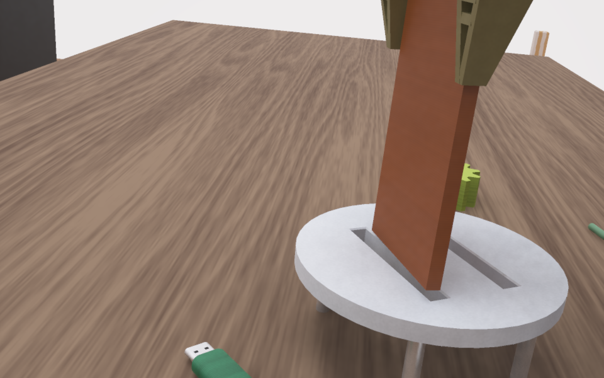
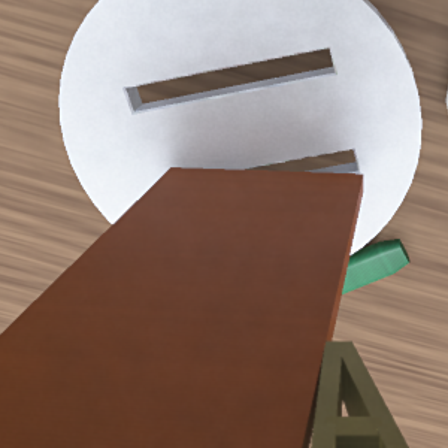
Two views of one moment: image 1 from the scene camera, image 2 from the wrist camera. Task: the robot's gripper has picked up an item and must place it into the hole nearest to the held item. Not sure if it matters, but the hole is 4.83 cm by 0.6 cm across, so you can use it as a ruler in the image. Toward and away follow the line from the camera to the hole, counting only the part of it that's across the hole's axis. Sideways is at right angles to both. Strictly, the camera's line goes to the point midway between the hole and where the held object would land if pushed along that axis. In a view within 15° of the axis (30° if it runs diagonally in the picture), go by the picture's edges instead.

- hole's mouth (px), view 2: (258, 178)
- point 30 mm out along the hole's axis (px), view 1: (408, 169)
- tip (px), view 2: (266, 178)
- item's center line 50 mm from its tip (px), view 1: (430, 95)
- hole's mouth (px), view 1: (395, 260)
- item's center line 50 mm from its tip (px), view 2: (186, 312)

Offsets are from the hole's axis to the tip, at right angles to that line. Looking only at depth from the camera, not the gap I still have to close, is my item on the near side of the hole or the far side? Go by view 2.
It's on the near side.

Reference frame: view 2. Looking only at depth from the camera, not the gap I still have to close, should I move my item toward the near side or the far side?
Toward the far side.
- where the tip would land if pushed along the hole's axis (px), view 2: (268, 174)

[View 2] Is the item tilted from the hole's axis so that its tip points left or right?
right

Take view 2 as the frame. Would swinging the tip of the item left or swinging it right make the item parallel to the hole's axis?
left
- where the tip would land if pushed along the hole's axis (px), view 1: (401, 263)

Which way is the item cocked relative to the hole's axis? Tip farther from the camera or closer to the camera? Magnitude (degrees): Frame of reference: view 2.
farther, 1°

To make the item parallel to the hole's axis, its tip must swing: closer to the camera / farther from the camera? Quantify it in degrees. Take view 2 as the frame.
closer, 1°
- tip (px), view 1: (402, 257)

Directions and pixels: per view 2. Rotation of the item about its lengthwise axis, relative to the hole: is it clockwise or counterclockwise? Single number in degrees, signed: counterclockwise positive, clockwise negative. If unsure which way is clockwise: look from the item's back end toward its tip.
-12

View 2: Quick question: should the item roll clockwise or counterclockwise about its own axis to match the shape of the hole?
counterclockwise
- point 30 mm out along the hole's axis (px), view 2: (229, 251)
